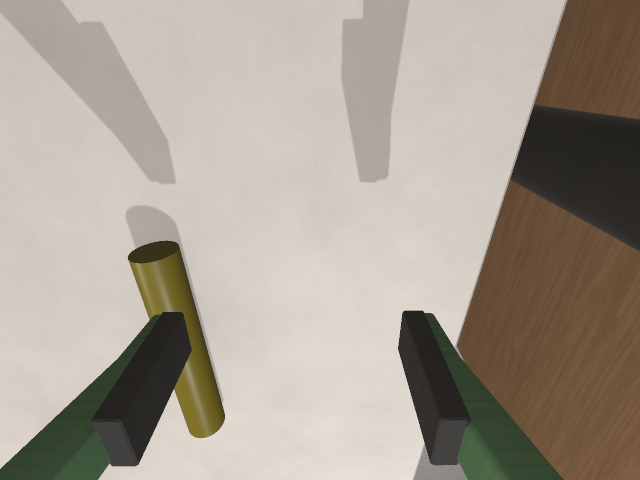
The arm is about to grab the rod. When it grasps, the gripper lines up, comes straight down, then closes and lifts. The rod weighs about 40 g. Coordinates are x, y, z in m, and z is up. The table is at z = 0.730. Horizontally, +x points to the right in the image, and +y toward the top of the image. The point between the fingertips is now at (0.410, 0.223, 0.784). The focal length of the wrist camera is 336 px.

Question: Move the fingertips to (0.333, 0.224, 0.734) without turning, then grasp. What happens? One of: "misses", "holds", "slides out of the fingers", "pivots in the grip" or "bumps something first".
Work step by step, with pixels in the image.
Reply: Open fingertips: (66, 259) and (220, 258)
Their height above the table: 0.004 m
Way in: clear.
The fingers overlap it by 0.018 m from their tips.
Width at the pads: 0.023 m
Once gripped, the pads press on it head-on.
Weight: about 40 g
Center of mass: (184, 348), 0.053 m horizontally from the middle of where it's gripped
The pads can hold that.
Answer: holds
